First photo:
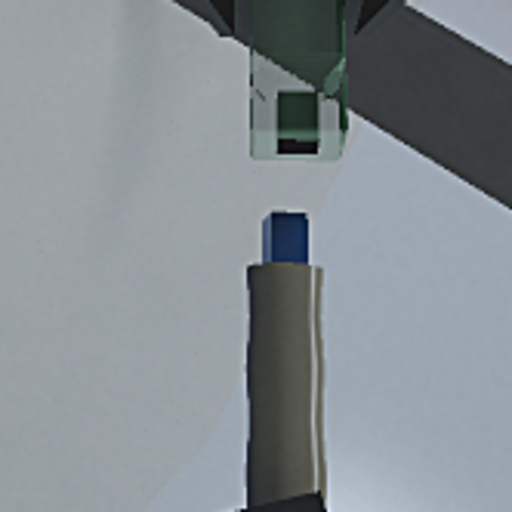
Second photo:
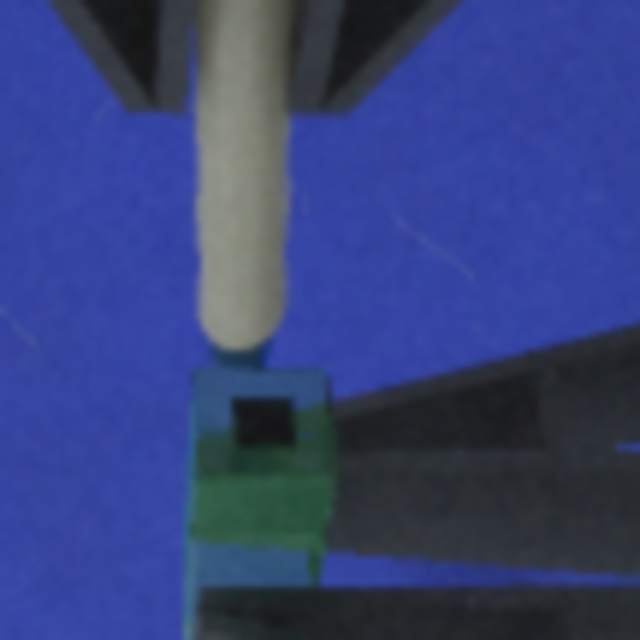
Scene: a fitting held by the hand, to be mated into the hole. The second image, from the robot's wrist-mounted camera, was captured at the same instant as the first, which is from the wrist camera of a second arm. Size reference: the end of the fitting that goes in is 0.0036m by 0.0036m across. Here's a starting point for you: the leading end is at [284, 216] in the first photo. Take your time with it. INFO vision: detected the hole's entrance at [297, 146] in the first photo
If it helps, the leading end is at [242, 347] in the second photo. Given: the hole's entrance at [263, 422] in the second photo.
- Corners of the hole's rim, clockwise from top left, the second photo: [232, 396], [293, 396], [295, 448], [233, 447]
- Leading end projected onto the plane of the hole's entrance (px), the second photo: [237, 405]

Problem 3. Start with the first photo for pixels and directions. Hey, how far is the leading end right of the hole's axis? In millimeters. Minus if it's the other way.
-1

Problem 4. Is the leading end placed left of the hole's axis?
Yes
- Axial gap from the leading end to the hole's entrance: 7 mm

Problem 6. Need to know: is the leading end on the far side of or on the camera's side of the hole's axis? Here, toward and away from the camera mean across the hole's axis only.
Far side

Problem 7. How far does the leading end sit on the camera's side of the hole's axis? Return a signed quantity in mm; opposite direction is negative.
-2
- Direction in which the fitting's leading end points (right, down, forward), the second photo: [0.04, 0.63, 0.78]
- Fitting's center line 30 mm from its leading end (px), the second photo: [243, 32]
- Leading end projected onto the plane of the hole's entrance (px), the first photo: [284, 152]

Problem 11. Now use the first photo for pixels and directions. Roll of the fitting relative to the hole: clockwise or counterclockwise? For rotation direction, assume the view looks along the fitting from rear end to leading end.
Clockwise
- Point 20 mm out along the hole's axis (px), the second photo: [282, 238]

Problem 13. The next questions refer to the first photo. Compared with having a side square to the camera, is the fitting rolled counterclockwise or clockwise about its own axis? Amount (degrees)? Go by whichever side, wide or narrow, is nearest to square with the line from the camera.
Unclear from this view: somewhere between 39 degrees clockwise and 0 degrees. I'd look again from closer, or from another side.

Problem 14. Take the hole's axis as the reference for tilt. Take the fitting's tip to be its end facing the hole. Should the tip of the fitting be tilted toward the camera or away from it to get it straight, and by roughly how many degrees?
Away from the camera, 3°

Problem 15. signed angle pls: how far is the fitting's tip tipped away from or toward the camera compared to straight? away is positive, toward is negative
-3°

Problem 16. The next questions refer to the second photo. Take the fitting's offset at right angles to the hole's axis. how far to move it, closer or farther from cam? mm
closer, 1 mm

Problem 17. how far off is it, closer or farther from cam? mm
farther, 1 mm
